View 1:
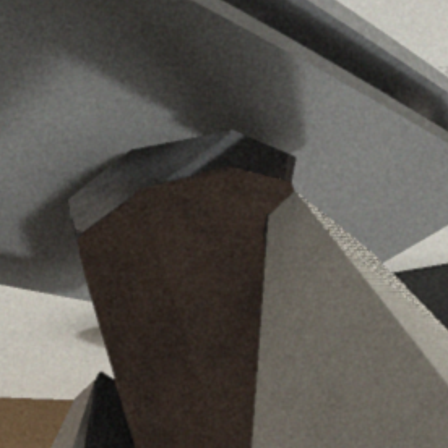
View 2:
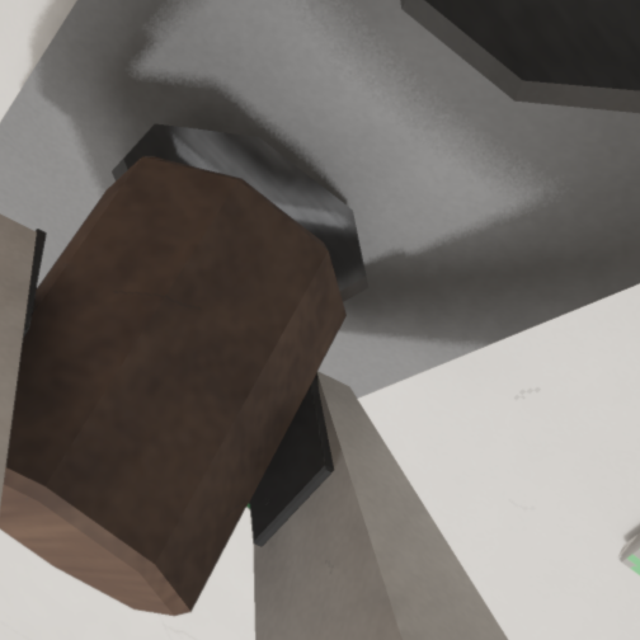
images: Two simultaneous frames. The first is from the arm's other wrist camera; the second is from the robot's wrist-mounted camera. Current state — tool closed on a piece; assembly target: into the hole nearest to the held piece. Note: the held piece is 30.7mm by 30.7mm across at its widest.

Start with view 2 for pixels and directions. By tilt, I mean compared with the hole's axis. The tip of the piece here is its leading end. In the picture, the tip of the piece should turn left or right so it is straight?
left
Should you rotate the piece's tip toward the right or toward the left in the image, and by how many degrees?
Toward the left, 2°
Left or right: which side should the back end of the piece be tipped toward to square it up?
Right
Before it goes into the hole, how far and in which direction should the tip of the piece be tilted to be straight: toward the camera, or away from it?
7° away from the camera
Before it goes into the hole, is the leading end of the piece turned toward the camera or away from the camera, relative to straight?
toward
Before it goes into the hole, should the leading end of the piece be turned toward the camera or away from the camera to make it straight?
away
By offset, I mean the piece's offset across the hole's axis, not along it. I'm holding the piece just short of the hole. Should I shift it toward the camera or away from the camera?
I should shift it away from the camera.
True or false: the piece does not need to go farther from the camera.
False
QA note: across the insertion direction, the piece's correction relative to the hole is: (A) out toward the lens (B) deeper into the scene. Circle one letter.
B
